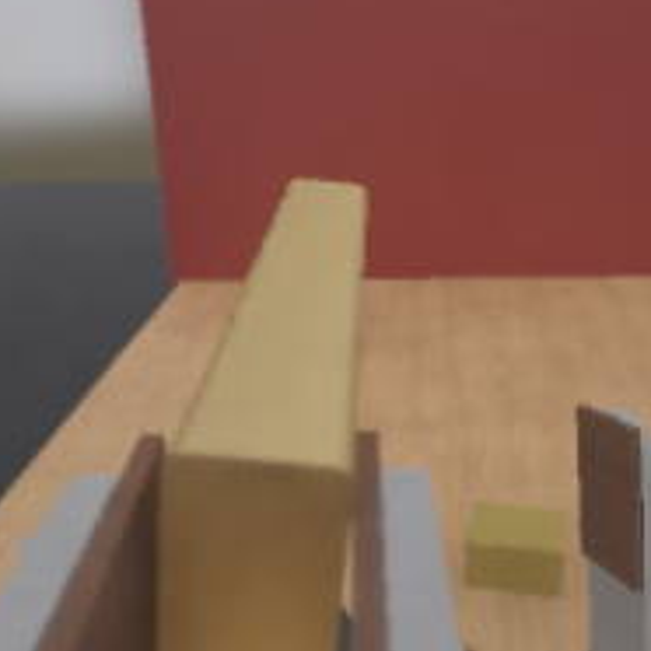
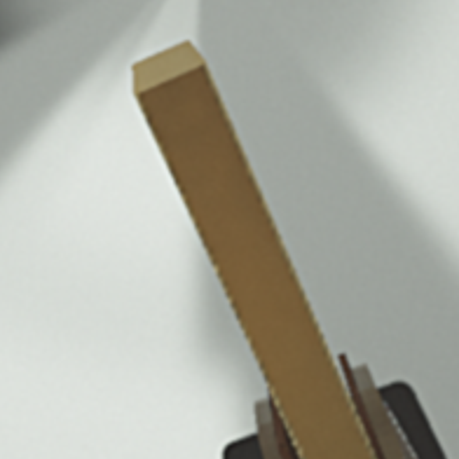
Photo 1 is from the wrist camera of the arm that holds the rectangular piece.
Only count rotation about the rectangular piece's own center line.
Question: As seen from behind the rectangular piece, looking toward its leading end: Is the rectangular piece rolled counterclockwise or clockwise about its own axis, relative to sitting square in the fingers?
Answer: Clockwise
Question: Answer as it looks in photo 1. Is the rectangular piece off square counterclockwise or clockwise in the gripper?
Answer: Clockwise
